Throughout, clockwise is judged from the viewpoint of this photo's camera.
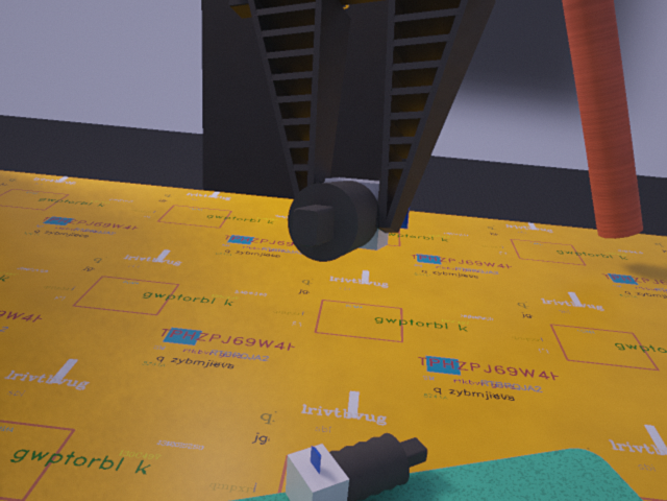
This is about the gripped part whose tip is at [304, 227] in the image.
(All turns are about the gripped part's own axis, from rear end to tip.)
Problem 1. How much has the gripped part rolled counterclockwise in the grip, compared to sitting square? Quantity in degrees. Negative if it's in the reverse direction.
-6
